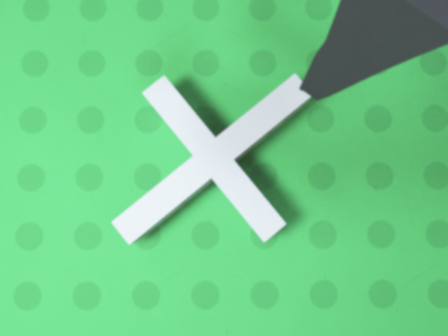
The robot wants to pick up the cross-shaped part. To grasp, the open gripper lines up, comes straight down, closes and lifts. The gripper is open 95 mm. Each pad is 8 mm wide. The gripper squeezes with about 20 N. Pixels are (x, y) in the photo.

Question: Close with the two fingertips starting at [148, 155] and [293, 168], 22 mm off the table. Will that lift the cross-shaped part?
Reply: Yes.
